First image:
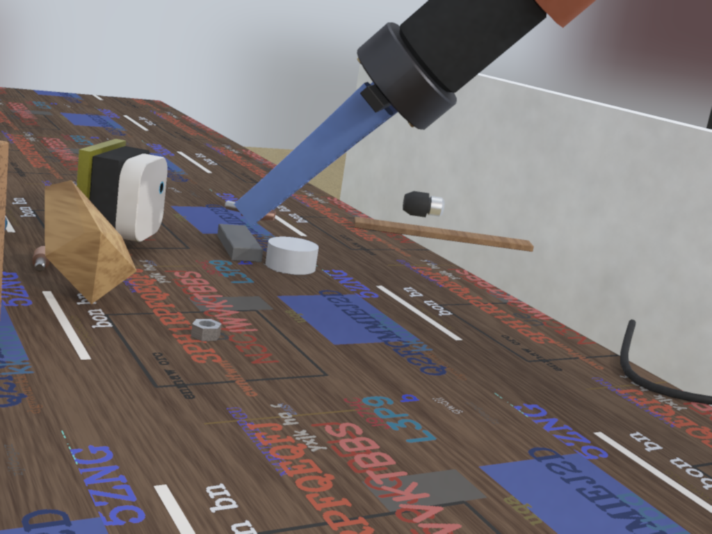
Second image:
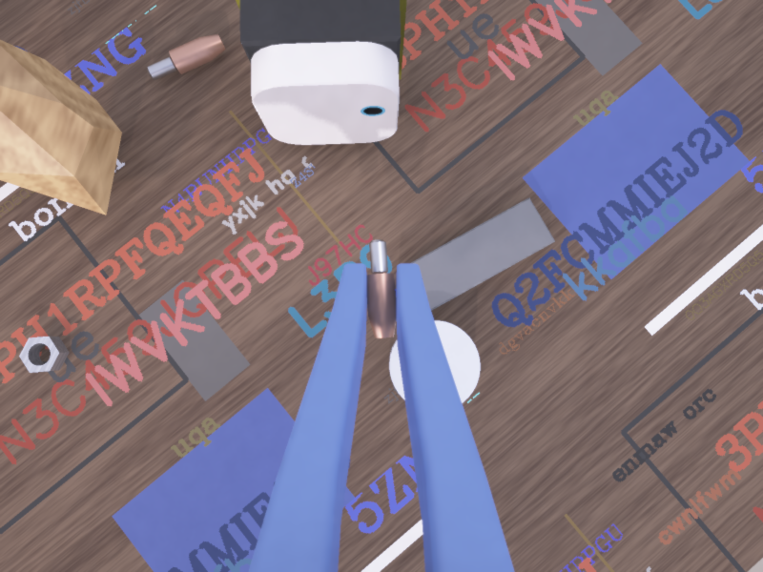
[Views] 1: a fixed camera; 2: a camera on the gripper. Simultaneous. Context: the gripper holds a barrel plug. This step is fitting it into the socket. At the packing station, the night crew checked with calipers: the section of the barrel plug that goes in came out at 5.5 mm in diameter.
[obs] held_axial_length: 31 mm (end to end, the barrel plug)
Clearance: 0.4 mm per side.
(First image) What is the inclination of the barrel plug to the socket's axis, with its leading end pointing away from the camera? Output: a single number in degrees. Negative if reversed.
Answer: -3
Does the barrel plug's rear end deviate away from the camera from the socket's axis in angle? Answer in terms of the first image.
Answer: Yes
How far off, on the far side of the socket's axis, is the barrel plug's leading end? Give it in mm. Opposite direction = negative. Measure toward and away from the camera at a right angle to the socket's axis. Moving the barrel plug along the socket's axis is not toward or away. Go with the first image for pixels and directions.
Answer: 0.7
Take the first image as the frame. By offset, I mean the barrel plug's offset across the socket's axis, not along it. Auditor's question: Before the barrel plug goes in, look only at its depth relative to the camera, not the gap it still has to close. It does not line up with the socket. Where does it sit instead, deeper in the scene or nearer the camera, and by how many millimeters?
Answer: Deeper in the scene, 0.7 mm
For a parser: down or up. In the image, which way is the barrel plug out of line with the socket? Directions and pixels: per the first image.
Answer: down
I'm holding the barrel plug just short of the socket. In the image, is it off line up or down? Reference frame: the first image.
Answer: down
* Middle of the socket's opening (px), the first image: [161, 187]
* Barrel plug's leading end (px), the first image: [225, 204]
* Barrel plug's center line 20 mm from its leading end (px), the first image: [257, 211]
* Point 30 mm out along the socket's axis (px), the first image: [207, 196]
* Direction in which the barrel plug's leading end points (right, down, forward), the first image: [-0.97, -0.23, 0.07]
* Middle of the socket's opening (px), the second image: [373, 110]
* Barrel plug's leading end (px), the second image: [377, 240]
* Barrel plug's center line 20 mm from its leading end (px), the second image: [381, 302]
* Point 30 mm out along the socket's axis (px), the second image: [376, 201]
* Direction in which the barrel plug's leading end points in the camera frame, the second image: [-0.07, -1.00, 0.05]
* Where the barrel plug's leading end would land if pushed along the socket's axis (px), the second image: [373, 114]
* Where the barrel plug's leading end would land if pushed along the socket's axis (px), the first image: [161, 192]
